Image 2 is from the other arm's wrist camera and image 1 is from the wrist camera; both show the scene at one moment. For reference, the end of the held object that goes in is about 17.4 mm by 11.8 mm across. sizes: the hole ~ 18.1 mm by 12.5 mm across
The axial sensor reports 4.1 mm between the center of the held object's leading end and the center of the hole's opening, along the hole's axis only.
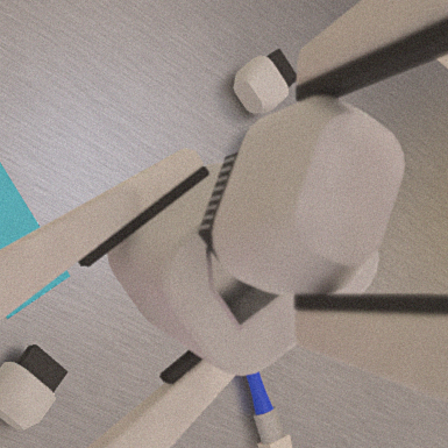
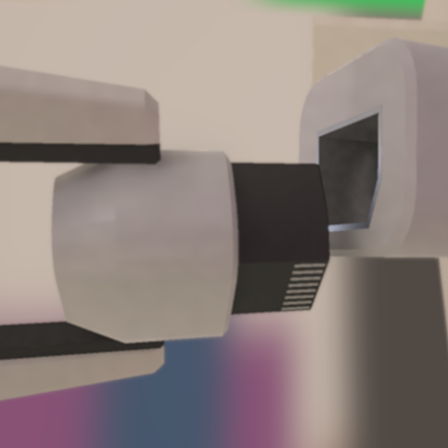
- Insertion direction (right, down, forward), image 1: [-0.25, -0.11, 0.96]
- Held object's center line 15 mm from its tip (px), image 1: (295, 200)
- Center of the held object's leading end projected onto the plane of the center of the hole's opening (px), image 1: (235, 210)
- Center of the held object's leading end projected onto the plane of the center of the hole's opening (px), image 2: (343, 245)
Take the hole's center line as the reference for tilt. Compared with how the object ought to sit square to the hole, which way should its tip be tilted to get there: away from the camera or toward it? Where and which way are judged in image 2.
Away from the camera
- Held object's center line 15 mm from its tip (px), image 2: (187, 248)
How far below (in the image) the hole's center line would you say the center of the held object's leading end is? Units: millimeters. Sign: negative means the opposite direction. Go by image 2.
9.0
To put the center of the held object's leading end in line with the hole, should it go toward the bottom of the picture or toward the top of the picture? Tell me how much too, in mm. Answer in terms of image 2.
9.0 mm up
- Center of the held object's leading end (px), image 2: (313, 245)
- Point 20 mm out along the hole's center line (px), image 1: (319, 272)
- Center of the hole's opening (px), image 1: (264, 259)
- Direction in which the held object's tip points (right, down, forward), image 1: [-0.35, 0.01, 0.94]
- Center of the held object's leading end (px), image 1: (244, 210)
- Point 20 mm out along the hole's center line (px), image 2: (183, 163)
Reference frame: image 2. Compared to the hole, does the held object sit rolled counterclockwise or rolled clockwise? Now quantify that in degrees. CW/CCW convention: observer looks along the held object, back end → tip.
32 degrees counterclockwise
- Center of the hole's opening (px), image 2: (345, 174)
